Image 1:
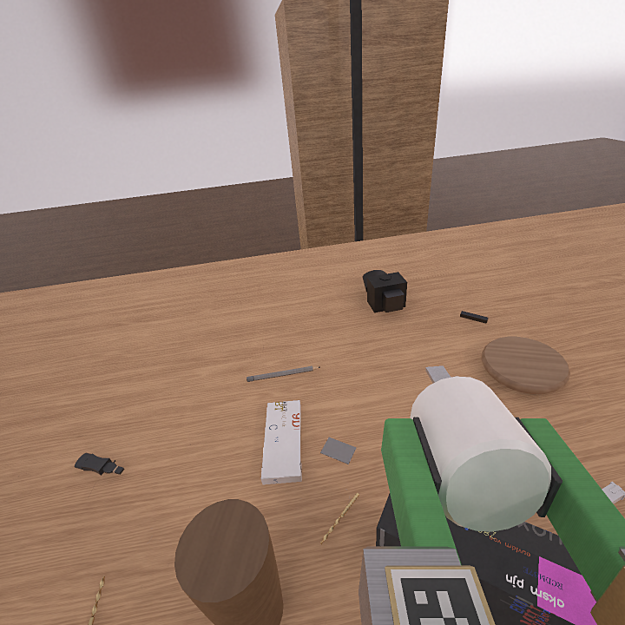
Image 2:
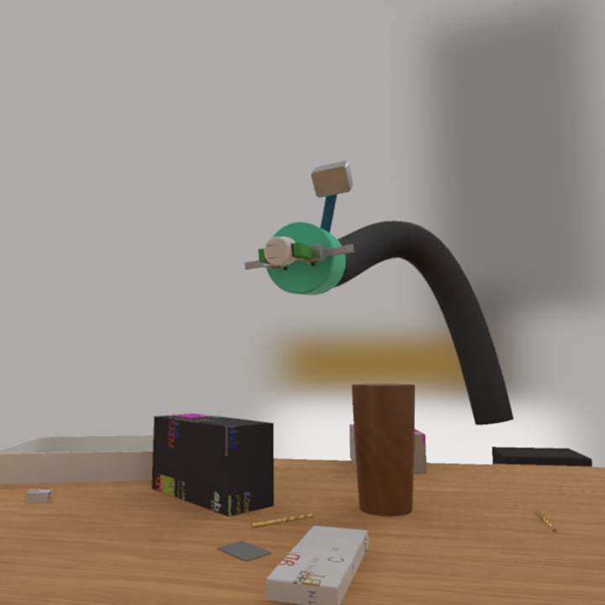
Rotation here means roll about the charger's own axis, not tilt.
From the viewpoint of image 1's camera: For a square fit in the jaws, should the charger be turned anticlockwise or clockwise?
Clockwise

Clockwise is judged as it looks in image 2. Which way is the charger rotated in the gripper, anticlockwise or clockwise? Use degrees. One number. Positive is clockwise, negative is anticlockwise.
5

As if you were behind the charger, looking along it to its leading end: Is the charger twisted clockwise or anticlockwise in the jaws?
Anticlockwise

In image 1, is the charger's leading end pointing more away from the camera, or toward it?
Away

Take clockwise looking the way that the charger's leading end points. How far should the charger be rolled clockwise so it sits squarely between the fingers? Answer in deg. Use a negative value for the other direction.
5
